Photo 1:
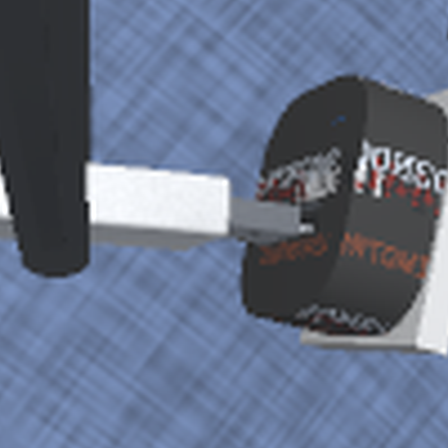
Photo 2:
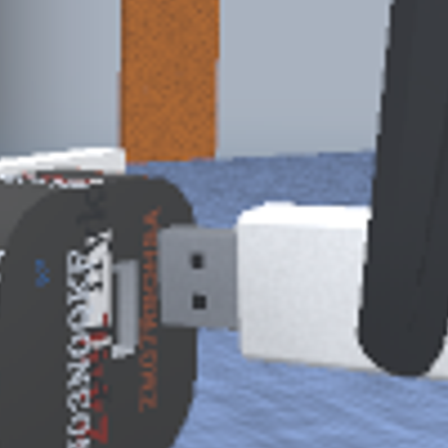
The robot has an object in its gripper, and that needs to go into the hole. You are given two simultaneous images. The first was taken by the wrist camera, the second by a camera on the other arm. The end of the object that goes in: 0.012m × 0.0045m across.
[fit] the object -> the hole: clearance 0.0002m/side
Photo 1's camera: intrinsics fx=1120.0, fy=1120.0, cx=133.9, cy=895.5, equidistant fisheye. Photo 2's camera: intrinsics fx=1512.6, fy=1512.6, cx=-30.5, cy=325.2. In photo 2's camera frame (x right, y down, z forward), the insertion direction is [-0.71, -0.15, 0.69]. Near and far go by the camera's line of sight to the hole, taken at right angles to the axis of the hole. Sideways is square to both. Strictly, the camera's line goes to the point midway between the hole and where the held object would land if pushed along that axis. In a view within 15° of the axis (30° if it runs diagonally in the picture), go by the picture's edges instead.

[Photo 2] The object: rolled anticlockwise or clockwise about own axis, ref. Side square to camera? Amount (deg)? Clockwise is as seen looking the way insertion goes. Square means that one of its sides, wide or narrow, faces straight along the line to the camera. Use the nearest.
Anticlockwise, 13.7°
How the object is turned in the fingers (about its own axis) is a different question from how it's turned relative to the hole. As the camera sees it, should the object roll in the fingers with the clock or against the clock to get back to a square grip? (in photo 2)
against the clock
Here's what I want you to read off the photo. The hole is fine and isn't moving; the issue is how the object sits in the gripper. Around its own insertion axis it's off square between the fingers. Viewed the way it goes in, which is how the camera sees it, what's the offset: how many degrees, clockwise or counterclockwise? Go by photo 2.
24.7 degrees clockwise
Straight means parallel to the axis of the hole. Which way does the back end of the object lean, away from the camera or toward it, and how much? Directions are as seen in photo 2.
Away from the camera, 7.2 degrees.
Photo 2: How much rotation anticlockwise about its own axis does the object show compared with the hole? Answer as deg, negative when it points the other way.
2.6
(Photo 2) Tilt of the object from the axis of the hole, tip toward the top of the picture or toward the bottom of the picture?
Down
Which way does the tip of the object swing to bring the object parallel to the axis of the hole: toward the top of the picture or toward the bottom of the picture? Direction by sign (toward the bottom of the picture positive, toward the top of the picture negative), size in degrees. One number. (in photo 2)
-4.0
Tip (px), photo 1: (283, 225)
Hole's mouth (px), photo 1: (301, 218)
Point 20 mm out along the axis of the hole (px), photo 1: (179, 186)
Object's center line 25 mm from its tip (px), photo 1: (121, 207)
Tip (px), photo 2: (167, 274)
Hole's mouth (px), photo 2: (124, 308)
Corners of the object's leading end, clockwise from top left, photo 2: (156, 231), (174, 225), (177, 316), (160, 324)
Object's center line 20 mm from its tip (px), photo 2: (314, 285)
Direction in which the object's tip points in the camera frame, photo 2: [-0.80, -0.09, 0.59]
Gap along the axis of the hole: 4 mm
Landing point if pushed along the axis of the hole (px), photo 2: (139, 270)
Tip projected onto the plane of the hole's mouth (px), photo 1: (310, 233)
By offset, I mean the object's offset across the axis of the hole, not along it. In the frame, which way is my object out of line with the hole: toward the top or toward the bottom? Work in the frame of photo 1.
bottom
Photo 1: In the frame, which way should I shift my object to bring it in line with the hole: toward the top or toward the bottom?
top
